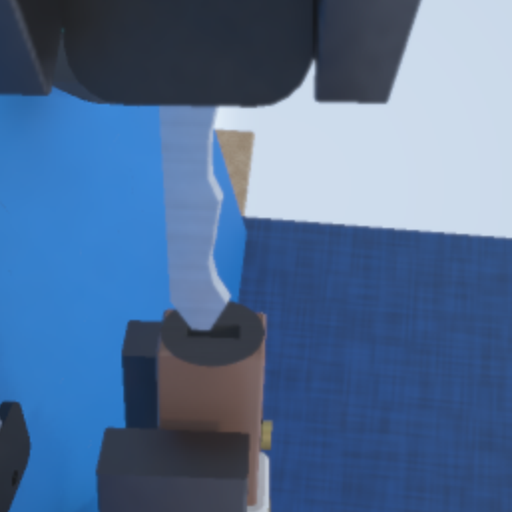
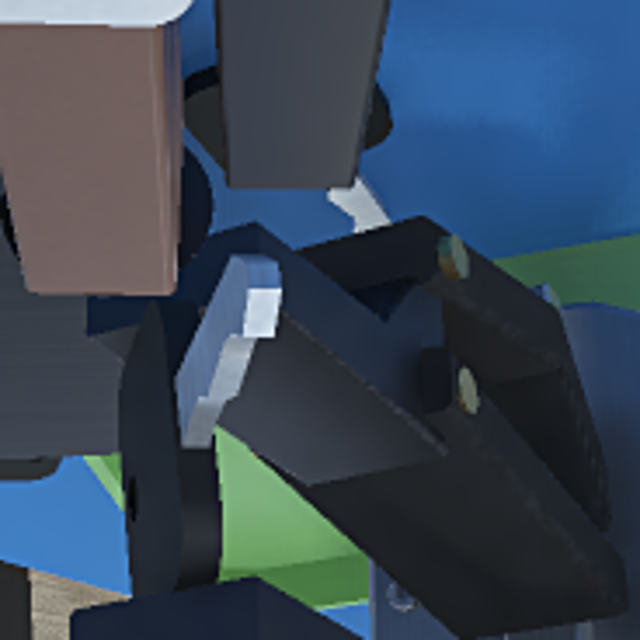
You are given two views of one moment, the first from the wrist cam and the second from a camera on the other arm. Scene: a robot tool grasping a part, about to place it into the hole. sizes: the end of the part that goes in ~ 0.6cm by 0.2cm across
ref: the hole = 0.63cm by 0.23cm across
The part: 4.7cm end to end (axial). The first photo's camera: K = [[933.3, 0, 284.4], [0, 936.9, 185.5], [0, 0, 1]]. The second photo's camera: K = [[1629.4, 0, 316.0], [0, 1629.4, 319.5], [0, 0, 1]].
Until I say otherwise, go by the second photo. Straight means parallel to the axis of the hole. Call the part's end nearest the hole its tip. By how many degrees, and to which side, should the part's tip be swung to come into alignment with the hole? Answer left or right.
12 degrees, left
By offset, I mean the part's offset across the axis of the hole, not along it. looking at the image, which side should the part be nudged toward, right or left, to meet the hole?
left
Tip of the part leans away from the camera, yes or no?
No
